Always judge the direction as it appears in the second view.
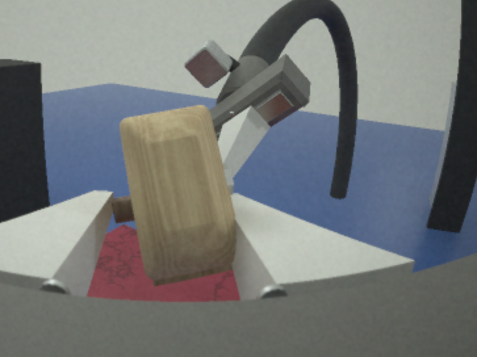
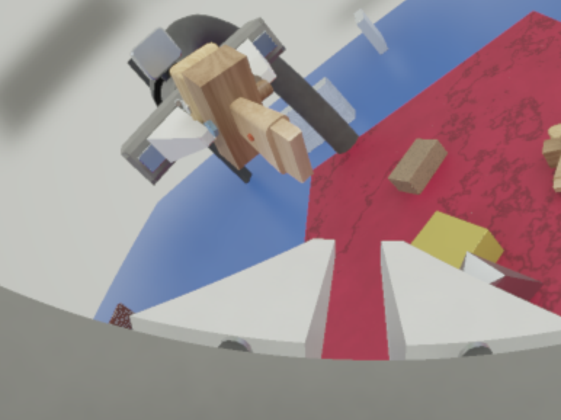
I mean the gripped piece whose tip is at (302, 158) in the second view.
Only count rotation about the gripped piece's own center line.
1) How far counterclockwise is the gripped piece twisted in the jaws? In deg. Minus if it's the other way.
-12
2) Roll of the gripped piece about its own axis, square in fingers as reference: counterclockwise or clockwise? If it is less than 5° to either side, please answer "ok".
Clockwise
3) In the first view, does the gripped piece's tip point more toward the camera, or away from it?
Away
